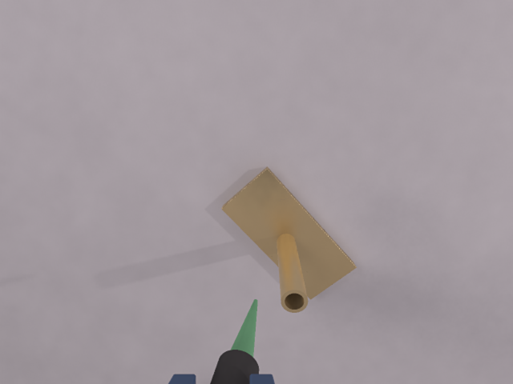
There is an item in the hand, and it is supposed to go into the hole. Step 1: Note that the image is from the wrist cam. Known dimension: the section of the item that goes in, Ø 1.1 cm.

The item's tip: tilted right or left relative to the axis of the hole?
Right
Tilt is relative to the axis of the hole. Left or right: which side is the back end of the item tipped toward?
Left
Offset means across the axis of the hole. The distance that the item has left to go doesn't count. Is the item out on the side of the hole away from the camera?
No
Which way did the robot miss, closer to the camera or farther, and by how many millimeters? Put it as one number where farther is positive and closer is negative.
-13 mm
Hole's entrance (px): (294, 301)
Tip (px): (255, 300)
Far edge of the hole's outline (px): (294, 309)
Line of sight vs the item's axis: 37.7°
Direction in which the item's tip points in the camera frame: [0.17, -0.28, 0.94]
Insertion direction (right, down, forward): [0.05, -0.29, 0.96]
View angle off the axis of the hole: 37.5°
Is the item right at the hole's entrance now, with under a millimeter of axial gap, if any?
No
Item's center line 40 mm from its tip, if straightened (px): (251, 366)
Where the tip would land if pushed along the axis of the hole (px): (256, 283)
